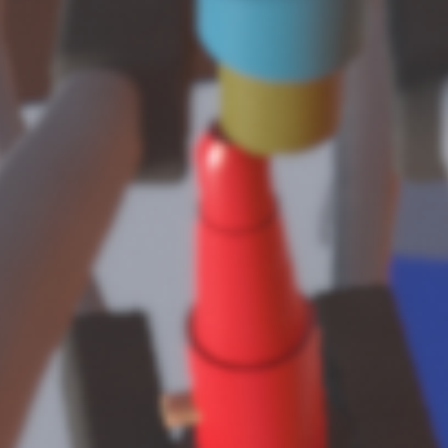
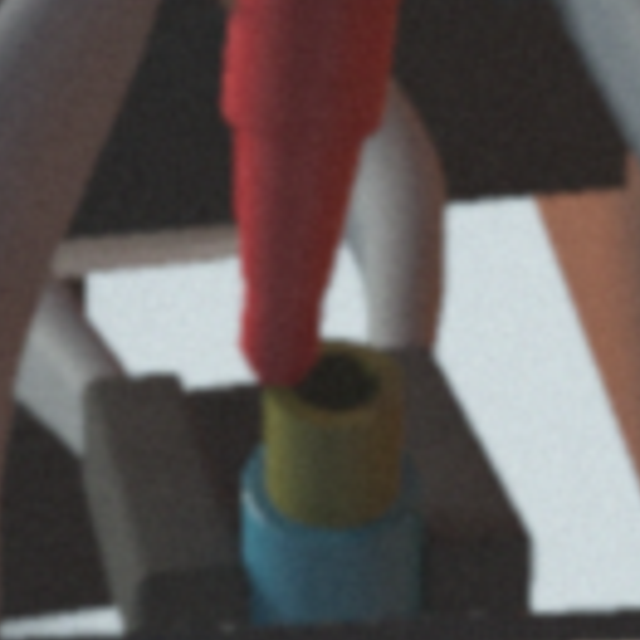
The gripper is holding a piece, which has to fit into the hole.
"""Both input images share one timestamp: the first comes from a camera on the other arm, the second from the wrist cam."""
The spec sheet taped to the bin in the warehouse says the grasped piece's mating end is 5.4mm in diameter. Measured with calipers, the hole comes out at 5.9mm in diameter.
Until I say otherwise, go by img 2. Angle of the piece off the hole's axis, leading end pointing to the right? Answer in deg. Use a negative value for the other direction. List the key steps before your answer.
Leading end at (276, 370)
20 mm back along its center line: (304, 105)
If it were straight, that would be at (277, 114)
The difference has a component of 26.4 px to the right
At about 16.15 px/mm, that's 26.4 / 16.15 = 1.6 mm
Its rear end leans asin(1.6 / 20) = 5° that way, so its leading end points to the left
So: -5
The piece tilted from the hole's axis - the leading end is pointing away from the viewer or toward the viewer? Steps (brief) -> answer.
Leading end at (276, 370)
20 mm back along its center line: (304, 105)
If it were straight, that would be at (277, 114)
The difference has a component of 10.5 px away from the viewer
At about 9.26 px/mm, that's 10.5 / 9.26 = 1.1 mm
Its rear end leans asin(1.1 / 20) = 3° that way, so its leading end points toward the viewer
So: Toward
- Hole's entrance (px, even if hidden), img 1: (281, 112)
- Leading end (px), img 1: (230, 129)
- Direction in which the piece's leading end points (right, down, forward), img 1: [-0.05, -0.80, -0.60]
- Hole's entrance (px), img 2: (335, 381)
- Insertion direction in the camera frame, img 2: [-0.02, 0.90, 0.44]
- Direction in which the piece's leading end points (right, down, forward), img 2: [-0.10, 0.92, 0.39]
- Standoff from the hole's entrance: 0.3 mm
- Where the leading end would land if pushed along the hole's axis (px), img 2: (276, 374)
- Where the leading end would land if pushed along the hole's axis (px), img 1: (230, 125)
